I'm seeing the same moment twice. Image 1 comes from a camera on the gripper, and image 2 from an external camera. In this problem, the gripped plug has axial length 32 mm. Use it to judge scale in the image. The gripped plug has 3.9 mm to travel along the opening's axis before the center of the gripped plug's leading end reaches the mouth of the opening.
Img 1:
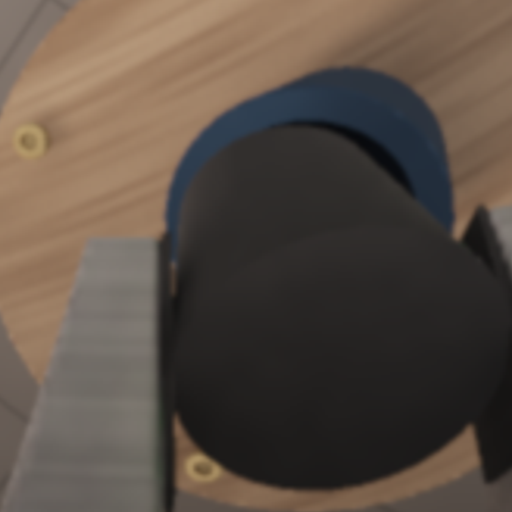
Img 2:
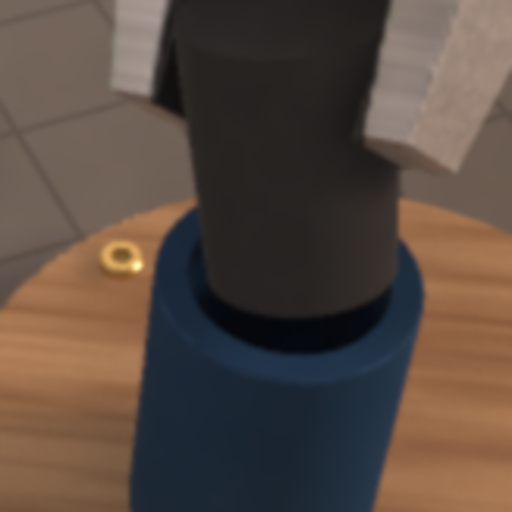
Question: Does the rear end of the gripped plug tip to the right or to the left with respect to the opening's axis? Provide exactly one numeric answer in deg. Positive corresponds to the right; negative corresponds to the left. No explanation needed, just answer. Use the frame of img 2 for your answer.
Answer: -12
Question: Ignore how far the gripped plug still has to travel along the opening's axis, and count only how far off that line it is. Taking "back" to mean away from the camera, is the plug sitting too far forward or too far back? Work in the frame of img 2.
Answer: too far forward
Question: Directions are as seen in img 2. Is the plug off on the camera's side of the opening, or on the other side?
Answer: the camera's side
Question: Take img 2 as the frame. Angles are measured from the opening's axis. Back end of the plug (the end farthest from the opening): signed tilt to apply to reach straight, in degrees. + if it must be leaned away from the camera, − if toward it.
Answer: -16°
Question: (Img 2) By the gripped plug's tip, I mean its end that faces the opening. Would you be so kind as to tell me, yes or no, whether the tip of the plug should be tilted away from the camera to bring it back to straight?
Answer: Yes
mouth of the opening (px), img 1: [306, 222]
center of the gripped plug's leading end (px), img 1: [284, 218]
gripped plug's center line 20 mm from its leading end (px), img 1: [317, 300]
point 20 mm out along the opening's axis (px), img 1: [276, 268]
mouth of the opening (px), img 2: [289, 278]
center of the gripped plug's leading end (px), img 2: [301, 269]
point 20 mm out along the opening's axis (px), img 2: [311, 157]
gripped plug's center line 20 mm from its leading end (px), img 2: [293, 114]
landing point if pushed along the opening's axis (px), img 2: [297, 291]
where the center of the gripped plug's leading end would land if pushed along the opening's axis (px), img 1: [289, 211]
